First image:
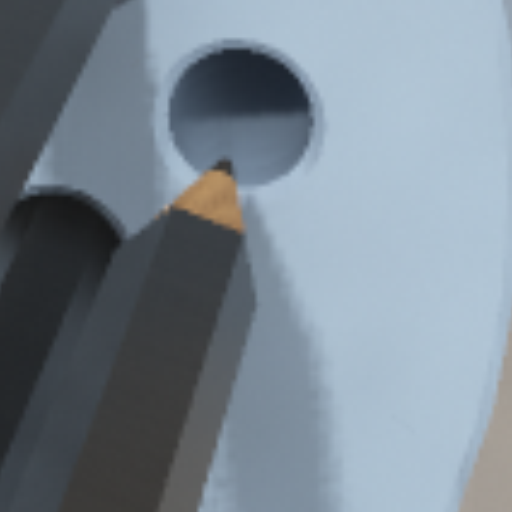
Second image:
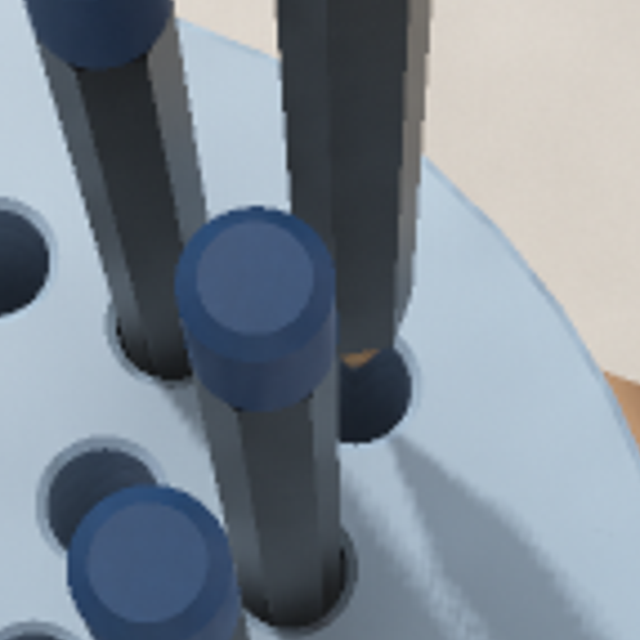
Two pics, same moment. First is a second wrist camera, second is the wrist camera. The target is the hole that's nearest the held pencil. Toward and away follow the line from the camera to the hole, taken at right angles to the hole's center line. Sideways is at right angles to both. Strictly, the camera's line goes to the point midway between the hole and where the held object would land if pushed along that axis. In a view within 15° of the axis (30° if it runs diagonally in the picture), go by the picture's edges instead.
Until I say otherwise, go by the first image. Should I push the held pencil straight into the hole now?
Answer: Yes. It's lined up and straight, so push it straight in.
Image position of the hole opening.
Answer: (239, 123)
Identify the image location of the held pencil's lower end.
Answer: (225, 164)
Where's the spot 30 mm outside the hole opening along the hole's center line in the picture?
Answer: (166, 335)
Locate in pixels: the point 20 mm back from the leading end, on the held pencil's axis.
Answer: (175, 308)
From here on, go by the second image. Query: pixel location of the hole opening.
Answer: (355, 385)
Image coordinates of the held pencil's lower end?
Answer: (355, 363)
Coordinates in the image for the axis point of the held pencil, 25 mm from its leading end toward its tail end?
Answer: (355, 264)
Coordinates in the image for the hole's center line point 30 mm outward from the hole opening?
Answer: (355, 269)
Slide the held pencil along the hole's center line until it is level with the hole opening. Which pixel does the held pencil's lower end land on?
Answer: (355, 386)
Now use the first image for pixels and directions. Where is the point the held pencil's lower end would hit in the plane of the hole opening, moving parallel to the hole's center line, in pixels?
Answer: (238, 123)
